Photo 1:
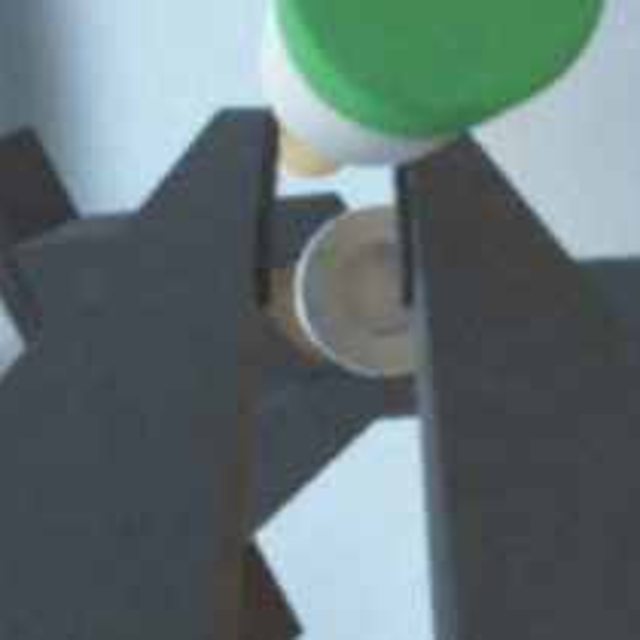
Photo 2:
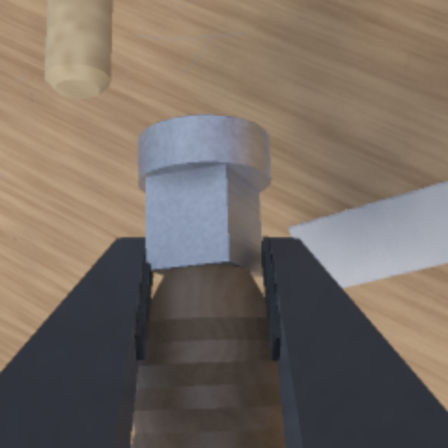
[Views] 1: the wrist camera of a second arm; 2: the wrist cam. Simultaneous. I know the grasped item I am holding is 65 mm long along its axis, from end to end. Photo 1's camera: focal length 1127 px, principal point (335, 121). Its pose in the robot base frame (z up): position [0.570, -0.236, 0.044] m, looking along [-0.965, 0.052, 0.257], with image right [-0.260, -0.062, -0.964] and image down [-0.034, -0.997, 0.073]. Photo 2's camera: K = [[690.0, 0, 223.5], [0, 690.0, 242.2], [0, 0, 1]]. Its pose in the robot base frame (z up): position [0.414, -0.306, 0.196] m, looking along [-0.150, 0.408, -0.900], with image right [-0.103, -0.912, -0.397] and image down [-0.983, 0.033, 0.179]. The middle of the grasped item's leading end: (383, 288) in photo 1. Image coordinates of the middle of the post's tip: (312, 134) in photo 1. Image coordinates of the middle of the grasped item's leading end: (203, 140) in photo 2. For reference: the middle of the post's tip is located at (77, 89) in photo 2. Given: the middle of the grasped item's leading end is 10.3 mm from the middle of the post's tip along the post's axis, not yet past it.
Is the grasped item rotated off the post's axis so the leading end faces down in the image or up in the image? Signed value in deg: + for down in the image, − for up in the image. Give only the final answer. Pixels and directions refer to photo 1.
-0.8
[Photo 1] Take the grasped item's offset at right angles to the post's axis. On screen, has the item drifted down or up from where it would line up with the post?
Down
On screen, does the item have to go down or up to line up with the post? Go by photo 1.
Up
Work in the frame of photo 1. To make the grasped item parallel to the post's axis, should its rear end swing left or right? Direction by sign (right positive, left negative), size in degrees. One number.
-0.5
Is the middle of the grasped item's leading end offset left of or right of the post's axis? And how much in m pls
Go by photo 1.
Right, 0.011 m
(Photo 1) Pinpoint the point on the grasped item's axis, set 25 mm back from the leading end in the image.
(361, 288)
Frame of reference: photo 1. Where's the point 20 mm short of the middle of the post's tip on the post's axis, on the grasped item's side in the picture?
(300, 150)
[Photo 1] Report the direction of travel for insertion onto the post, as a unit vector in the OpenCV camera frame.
[0.11, -0.13, -0.99]
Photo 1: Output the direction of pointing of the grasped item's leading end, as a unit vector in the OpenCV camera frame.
[0.10, -0.15, -0.98]
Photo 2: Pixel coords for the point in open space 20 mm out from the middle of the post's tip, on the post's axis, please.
(73, 192)
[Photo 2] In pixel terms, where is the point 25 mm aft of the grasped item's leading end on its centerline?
(207, 273)
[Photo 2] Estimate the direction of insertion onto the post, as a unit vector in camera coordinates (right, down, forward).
[-0.02, -0.97, 0.22]
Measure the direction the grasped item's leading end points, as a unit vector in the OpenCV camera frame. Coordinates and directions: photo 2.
[-0.03, -0.97, 0.22]
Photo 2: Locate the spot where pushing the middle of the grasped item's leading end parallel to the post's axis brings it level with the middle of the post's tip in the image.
(203, 88)
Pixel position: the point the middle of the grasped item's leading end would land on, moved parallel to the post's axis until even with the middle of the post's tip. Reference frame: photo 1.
(395, 290)
